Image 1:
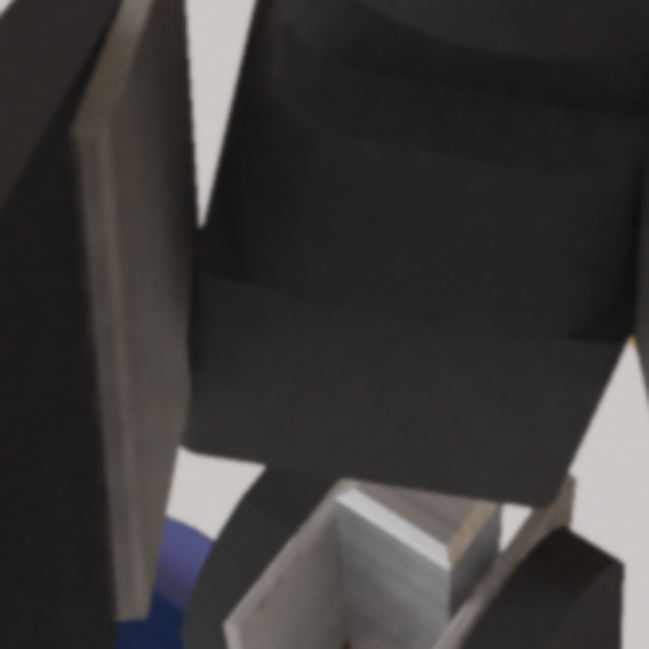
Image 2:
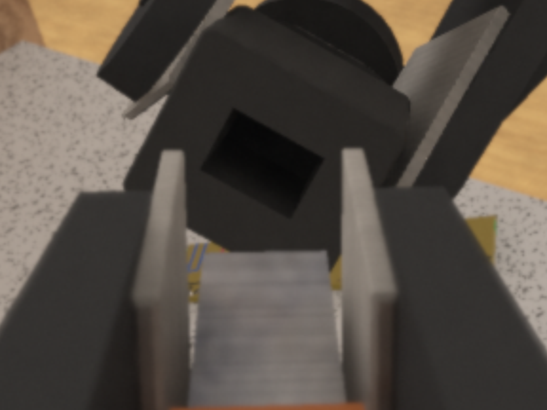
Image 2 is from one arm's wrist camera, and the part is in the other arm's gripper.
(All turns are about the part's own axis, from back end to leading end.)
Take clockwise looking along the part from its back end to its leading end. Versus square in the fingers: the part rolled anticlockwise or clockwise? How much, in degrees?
8 deg clockwise
